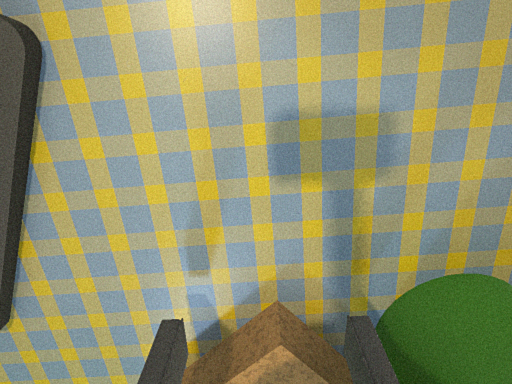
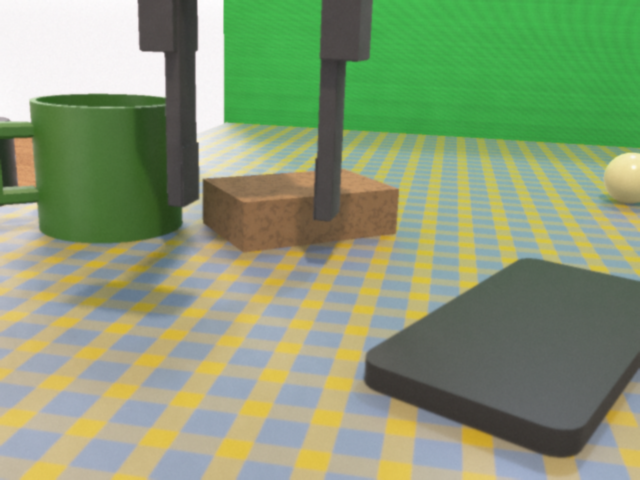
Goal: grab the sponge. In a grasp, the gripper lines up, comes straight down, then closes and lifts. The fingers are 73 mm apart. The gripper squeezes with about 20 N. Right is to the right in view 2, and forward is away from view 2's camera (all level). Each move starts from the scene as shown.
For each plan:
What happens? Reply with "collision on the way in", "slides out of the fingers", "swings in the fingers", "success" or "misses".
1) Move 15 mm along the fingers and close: slides out of the fingers
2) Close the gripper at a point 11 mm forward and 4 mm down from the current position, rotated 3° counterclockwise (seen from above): slides out of the fingers
